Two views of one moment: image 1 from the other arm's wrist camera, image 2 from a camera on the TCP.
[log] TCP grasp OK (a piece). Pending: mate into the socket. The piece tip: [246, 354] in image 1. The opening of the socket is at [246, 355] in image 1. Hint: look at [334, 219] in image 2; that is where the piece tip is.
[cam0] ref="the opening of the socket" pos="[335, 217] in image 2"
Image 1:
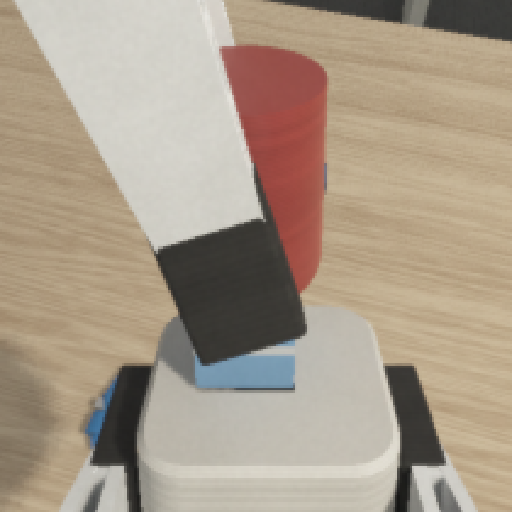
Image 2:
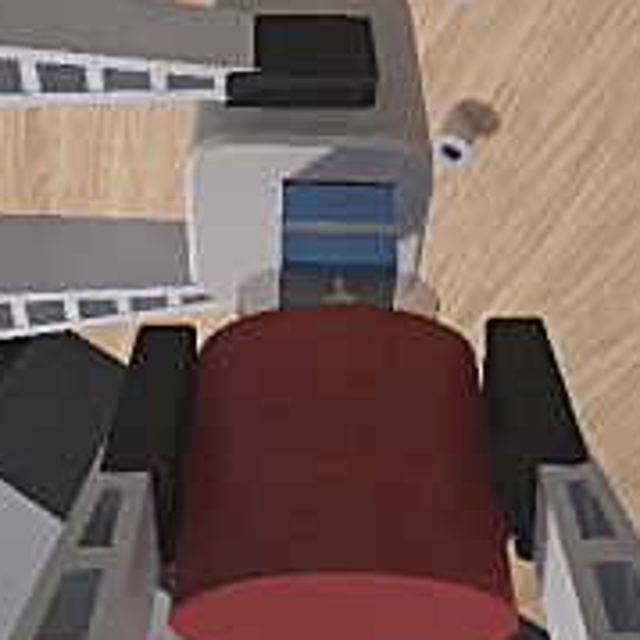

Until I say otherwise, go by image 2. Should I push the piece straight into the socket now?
Yes. It's lined up and straight, so slide it straight in.
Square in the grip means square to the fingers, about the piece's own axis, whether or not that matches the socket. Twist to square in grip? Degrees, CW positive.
-4°
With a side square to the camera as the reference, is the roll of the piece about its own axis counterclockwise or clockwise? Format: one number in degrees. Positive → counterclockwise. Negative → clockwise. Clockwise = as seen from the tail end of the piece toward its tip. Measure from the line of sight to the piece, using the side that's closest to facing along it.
-4
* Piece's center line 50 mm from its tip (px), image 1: [243, 109]
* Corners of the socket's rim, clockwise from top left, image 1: [204, 324], [291, 324], [294, 391], [194, 391]
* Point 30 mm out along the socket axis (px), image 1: [244, 217]
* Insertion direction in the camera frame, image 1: [0.00, 0.95, 0.32]
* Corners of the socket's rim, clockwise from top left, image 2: [282, 179], [393, 182], [383, 252], [280, 250]
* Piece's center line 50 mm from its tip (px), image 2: [342, 563]
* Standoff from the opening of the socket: 0.4 mm
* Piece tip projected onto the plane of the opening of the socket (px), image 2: [334, 217]
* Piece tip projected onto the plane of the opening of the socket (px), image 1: [246, 355]
